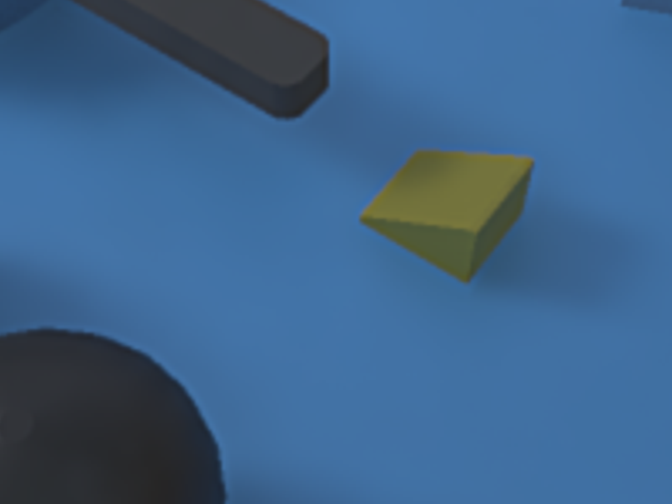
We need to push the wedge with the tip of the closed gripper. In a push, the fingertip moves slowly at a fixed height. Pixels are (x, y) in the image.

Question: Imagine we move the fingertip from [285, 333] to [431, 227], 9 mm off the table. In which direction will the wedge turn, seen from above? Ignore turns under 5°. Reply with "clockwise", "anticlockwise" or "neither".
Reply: neither
